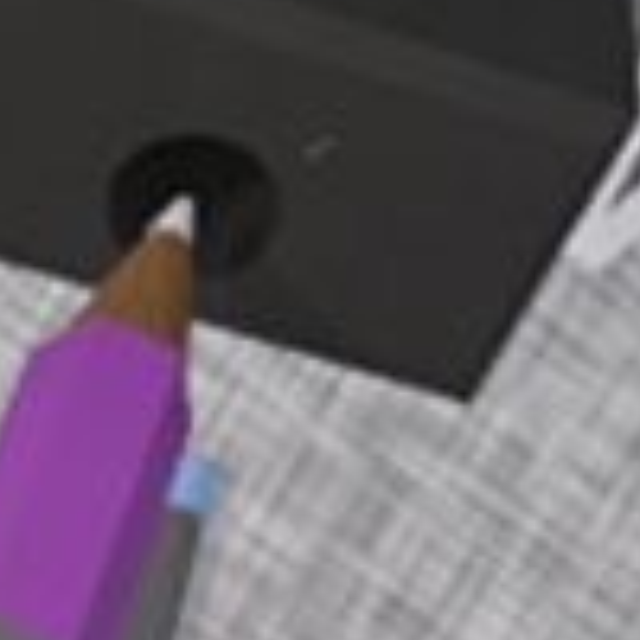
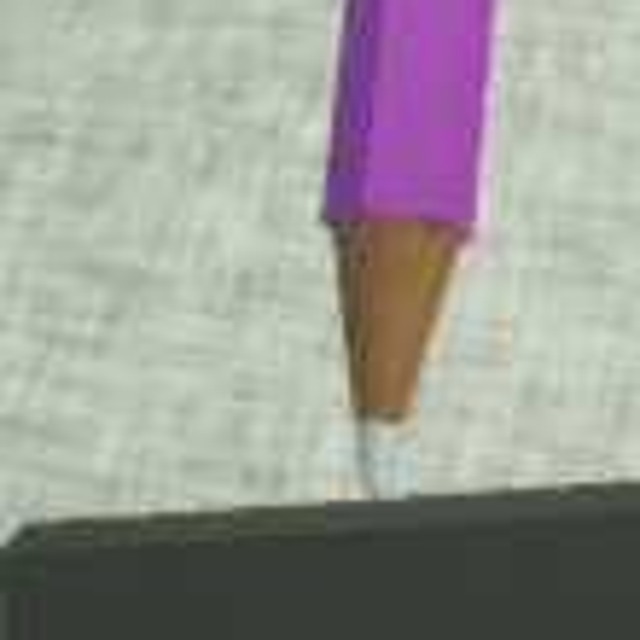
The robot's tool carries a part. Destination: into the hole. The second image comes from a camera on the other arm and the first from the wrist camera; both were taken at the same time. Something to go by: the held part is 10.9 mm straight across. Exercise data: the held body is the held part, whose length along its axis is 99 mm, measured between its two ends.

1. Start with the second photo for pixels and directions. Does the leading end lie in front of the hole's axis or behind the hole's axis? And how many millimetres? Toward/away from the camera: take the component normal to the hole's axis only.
1 mm in front

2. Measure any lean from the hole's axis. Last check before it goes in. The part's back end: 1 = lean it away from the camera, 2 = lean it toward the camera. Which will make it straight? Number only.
2

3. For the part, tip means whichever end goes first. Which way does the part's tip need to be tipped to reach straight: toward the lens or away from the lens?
Away from the lens, by 5°.

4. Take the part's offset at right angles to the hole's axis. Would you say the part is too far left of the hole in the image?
No

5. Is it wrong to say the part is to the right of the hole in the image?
No

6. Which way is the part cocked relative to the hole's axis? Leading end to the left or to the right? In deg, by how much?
10° left

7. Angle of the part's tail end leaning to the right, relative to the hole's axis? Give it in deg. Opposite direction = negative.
+10
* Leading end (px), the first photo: (184, 205)
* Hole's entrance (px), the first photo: (192, 208)
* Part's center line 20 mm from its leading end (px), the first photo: (106, 402)
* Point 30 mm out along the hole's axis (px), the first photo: (171, 524)
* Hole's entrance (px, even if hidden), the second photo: (359, 509)
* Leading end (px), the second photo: (370, 492)
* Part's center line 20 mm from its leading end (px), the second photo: (398, 213)
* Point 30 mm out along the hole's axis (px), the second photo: (327, 87)
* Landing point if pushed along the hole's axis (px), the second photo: (372, 508)
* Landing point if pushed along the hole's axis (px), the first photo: (185, 195)
